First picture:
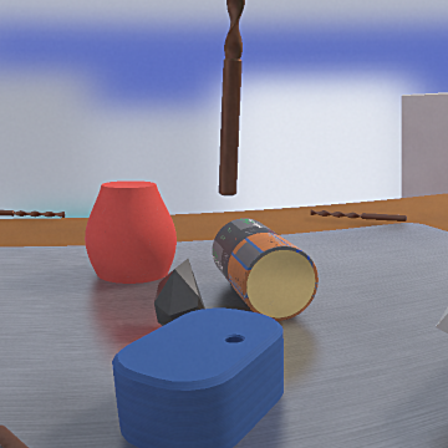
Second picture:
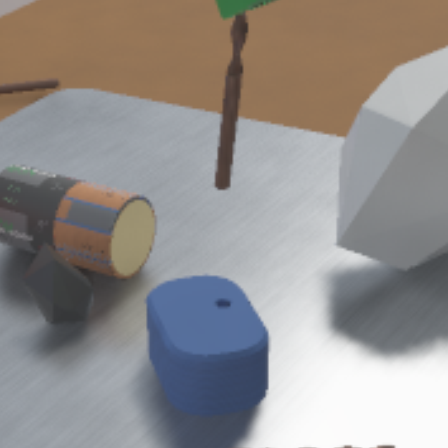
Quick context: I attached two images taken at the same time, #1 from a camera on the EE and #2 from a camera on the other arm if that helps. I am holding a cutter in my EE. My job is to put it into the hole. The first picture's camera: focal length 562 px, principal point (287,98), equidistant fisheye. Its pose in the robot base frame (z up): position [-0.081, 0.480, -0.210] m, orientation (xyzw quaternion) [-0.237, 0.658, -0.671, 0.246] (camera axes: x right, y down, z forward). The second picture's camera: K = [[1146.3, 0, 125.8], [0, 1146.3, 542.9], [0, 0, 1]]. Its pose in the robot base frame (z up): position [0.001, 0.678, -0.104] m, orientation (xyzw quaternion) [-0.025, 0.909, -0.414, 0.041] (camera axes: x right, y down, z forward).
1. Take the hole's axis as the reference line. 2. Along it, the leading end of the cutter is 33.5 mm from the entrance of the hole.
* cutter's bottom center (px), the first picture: (227,194)
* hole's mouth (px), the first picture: (233,338)
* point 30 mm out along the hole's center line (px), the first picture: (230,210)
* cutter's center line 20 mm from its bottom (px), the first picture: (231,101)
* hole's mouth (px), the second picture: (223,303)
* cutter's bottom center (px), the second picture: (221,187)
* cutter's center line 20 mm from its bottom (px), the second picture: (230,110)
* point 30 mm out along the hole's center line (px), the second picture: (223,199)
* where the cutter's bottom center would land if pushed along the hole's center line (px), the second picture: (221,303)
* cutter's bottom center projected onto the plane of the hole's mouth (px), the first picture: (231,338)

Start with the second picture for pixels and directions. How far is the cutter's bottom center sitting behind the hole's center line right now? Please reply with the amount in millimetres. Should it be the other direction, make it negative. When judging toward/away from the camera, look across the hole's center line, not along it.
0

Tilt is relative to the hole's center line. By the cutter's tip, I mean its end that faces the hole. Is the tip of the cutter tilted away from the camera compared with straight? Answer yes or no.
yes

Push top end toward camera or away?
away

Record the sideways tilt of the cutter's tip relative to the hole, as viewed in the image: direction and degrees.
Left, 6°

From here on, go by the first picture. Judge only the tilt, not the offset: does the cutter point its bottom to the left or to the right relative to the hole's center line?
left

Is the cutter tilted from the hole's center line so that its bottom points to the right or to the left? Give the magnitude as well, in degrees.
left, 3°
